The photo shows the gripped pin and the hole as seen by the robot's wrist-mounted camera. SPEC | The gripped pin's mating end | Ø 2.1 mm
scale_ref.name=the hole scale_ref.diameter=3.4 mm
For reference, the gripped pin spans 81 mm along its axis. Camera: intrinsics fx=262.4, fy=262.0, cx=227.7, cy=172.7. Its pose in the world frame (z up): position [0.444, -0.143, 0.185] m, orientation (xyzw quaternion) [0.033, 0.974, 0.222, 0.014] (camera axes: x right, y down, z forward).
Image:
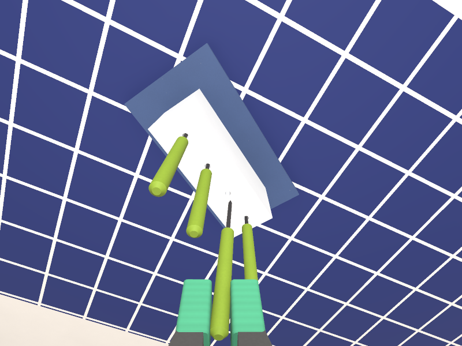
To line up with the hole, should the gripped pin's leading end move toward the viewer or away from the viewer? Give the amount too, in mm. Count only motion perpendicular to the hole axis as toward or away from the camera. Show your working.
Tip at (230,200), hole at (227,193)
Gap along the axis ≈ 6.5 mm
Pushed straight in, it lands at (230,194)
Its miss has a component of 1.5 px away from the viewer
Scale that way ≈ 1.41 px/mm
Offset = 1.5 / 1.41 = 1.1 mm
Answer: 1.1 mm toward
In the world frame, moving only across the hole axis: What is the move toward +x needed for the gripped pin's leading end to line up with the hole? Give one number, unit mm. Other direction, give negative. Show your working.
Move to the right ≈ -1.6 mm, along [-1.00, 0.09, 0.00]
Move away from the viewer ≈ -1.1 mm, along [0.09, 1.00, 0.00]
x: -1.6 × -1.0 + -1.1 × 0.09 = 1.5 mm
Answer: +1.5
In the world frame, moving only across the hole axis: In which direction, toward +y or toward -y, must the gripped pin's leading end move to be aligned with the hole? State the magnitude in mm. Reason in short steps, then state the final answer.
Move to the right ≈ -1.6 mm, along [-1.00, 0.09, 0.00]
Move away from the viewer ≈ -1.1 mm, along [0.09, 1.00, 0.00]
y: -1.6 × 0.09 + -1.1 × 1.0 = -1.2 mm
Answer: 1.2 mm -y
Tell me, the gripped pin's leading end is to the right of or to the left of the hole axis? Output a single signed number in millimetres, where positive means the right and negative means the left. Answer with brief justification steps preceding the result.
Tip at (230,200), hole at (227,193)
Gap along the axis ≈ 6.5 mm
Pushed straight in, it lands at (230,194)
Its miss has a component of 2.6 px to the right
Scale that way ≈ 1.63 px/mm
Offset = 2.6 / 1.63 = 1.6 mm
Answer: +1.6
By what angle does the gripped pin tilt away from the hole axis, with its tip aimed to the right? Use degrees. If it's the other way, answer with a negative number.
+2
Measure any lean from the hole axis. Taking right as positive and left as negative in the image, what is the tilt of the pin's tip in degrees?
2°
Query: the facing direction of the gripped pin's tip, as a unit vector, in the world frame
[-0.04, 0.00, -1.00]
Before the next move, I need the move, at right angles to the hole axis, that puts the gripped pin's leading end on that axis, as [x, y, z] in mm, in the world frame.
[1.5, -1.2, 0.0]
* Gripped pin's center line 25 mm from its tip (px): (228,226)
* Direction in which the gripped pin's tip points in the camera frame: [0.05, -0.44, 0.90]
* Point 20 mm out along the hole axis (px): (227,211)
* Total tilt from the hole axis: 2 deg
